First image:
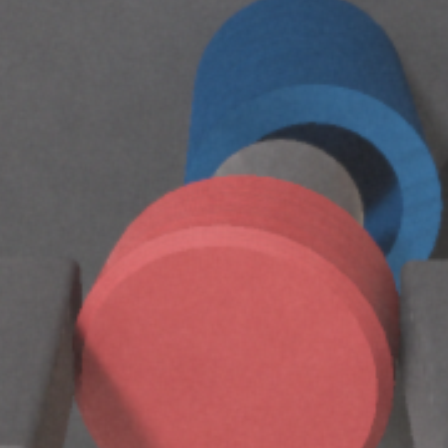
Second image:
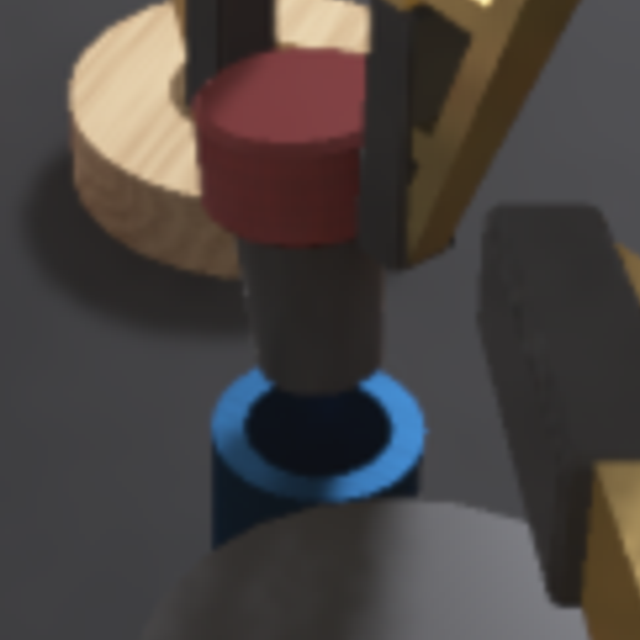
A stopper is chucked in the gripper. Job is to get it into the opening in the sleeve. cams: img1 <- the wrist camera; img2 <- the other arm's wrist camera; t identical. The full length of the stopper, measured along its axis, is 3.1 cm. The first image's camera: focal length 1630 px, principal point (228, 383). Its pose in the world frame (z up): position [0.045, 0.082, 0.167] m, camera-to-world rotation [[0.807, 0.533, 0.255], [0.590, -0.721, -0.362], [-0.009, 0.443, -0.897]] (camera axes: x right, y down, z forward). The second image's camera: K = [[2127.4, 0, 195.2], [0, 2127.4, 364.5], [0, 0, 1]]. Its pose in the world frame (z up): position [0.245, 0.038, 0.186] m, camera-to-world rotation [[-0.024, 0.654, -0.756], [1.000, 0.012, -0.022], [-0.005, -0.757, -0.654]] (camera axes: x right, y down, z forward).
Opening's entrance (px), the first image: (311, 210)
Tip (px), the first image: (282, 216)
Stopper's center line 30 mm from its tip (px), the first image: (229, 378)
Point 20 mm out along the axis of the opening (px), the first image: (321, 303)
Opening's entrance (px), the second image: (318, 426)
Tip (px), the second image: (319, 358)
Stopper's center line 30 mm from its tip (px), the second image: (302, 102)
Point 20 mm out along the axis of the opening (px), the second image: (324, 277)
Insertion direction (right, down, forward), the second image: [0.01, 0.76, 0.65]
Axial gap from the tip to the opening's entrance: 6.6 mm
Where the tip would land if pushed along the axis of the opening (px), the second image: (317, 405)
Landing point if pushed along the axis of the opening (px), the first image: (281, 189)

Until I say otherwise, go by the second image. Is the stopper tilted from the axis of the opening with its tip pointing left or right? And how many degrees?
Right, 5 degrees

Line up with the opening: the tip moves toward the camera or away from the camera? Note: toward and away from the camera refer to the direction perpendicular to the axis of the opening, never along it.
Toward

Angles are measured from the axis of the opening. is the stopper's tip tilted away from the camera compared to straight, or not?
no

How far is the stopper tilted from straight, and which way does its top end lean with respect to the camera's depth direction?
6 degrees, top end away from the camera

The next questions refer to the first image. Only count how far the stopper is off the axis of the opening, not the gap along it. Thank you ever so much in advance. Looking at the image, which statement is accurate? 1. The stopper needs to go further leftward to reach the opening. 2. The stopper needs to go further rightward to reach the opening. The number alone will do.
2

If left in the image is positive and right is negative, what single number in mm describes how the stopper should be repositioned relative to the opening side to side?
-2.5 mm
